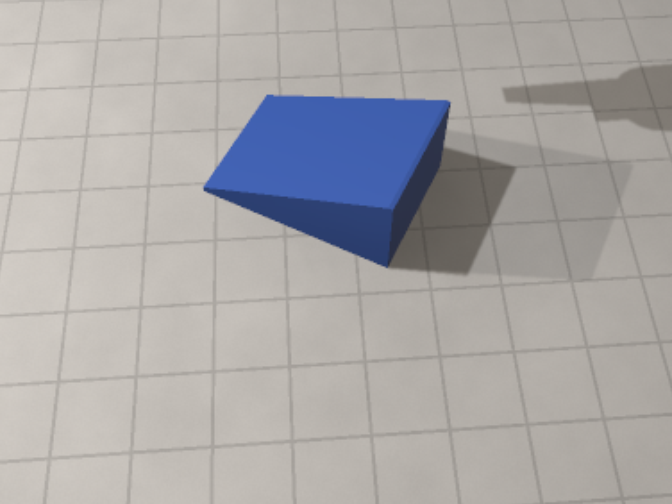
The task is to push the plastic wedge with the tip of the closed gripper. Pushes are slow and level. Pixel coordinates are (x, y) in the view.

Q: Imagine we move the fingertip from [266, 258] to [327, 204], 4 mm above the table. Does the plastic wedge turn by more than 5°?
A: No
